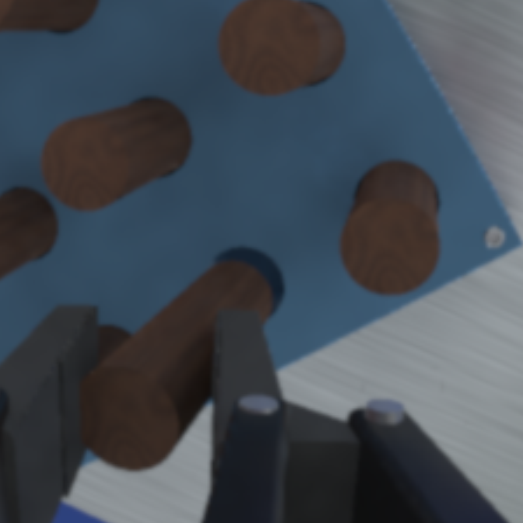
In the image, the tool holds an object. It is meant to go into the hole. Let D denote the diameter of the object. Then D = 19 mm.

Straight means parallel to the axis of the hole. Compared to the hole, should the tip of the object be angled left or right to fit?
Left.
